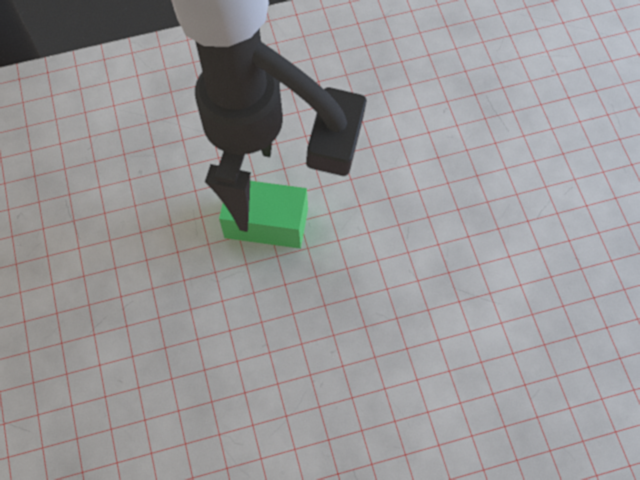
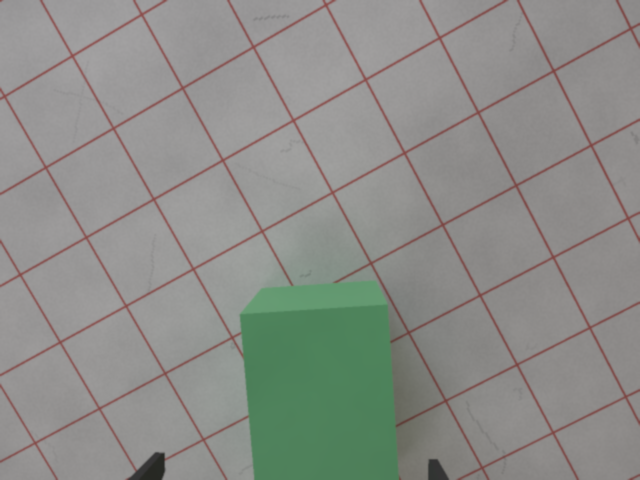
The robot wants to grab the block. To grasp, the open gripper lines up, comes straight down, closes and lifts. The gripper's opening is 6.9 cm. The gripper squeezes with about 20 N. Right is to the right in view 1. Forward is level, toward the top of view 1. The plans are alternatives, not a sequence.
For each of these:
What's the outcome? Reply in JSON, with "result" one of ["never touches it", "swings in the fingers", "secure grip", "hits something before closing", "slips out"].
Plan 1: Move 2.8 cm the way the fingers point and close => {"result": "secure grip"}
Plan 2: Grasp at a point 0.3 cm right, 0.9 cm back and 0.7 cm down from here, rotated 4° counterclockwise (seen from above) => {"result": "secure grip"}
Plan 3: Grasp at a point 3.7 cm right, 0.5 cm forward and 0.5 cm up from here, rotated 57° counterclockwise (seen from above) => {"result": "never touches it"}
